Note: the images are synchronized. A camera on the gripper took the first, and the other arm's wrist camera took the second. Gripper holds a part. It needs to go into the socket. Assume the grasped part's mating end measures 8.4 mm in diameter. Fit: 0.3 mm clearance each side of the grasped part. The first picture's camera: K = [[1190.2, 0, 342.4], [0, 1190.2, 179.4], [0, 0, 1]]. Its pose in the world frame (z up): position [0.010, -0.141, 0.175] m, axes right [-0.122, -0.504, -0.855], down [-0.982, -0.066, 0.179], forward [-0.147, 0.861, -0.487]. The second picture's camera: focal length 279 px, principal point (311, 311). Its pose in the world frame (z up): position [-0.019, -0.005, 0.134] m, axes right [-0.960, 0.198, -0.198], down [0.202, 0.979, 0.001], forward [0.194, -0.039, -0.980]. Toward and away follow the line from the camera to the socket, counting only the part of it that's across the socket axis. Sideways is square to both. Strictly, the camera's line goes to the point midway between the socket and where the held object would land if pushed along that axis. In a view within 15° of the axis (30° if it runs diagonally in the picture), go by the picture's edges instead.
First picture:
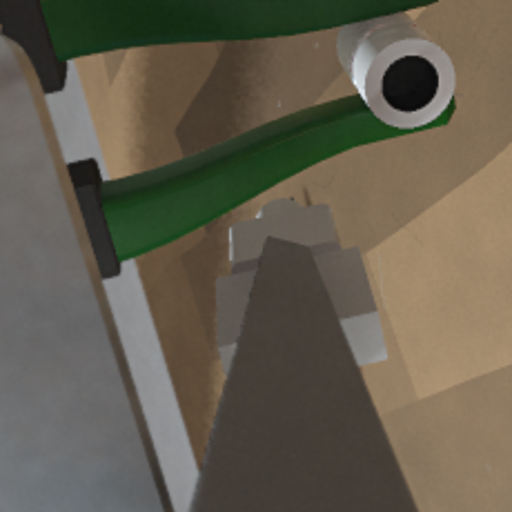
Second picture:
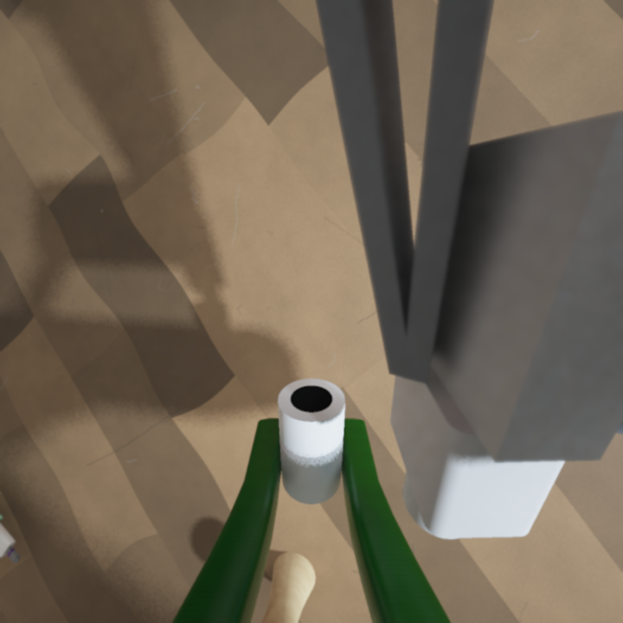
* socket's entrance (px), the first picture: (410, 84)
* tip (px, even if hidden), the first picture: (282, 222)
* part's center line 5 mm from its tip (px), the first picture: (284, 235)
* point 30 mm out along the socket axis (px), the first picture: (466, 154)
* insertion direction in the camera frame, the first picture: [-0.19, -0.37, 0.91]
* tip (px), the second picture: (436, 503)
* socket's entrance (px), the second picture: (311, 398)
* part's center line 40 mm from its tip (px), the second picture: (523, 152)
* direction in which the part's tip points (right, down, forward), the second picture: [0.03, 0.91, 0.42]
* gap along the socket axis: 1.8 mm
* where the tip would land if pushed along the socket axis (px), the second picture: (434, 513)
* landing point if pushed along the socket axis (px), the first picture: (280, 217)

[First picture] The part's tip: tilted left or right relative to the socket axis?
right

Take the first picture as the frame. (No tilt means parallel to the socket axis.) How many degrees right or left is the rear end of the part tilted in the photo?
4° left.

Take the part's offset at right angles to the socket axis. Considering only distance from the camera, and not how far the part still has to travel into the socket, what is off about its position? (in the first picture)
It is too far from the camera

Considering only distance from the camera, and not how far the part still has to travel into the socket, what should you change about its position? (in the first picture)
Move it closer to the camera

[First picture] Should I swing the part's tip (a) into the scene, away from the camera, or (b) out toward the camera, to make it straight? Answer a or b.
b

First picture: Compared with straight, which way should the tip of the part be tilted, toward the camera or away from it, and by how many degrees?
Toward the camera, 3°

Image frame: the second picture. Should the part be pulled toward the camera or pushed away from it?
pushed

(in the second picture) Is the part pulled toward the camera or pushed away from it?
pulled
